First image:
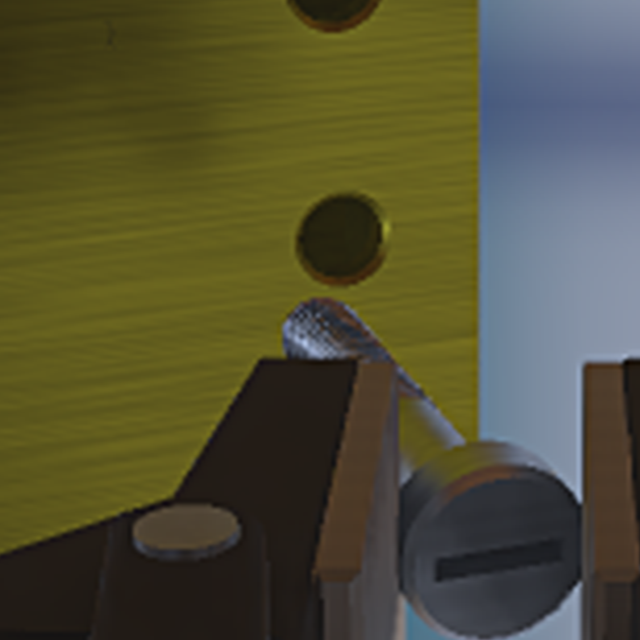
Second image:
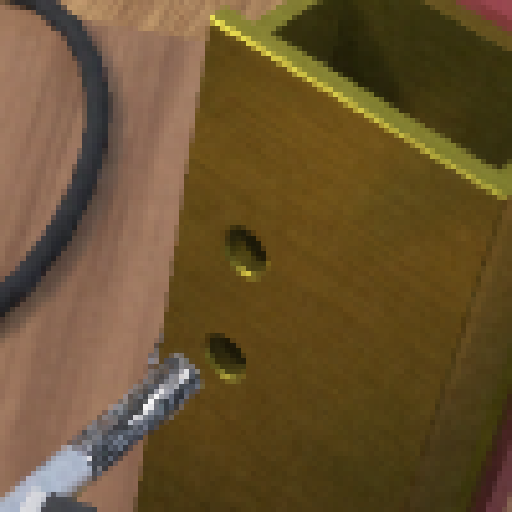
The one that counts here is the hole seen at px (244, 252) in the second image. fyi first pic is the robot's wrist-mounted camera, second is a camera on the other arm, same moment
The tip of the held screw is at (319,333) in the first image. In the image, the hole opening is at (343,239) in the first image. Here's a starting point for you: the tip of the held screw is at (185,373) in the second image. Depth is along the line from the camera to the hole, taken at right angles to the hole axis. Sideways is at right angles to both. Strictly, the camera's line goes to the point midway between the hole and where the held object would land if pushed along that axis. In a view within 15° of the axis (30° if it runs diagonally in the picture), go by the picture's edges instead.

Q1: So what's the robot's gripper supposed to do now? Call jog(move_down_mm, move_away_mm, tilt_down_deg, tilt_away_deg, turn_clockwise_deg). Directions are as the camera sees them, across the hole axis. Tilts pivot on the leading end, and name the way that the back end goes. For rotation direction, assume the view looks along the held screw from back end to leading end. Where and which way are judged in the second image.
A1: jog(-7.9, 2.8, -2, -1, 0)
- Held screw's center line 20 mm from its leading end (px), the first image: (399,433)
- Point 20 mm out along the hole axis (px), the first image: (418,323)
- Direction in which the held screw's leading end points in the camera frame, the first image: [-0.34, -0.39, 0.86]
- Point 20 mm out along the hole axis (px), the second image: (150,324)
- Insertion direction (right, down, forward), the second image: [0.64, -0.47, 0.61]
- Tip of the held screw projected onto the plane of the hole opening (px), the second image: (289,290)
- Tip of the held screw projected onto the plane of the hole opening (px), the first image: (245,237)
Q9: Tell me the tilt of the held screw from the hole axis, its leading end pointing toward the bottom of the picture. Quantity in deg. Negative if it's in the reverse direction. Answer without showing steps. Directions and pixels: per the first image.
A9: 1.9
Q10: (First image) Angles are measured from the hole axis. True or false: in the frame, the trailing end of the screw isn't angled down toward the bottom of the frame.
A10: True
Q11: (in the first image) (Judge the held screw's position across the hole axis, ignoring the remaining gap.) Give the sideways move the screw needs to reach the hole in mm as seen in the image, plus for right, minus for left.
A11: +8.3 mm
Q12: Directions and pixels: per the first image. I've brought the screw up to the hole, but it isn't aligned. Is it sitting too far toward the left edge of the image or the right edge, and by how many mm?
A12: The left edge, 8.3 mm
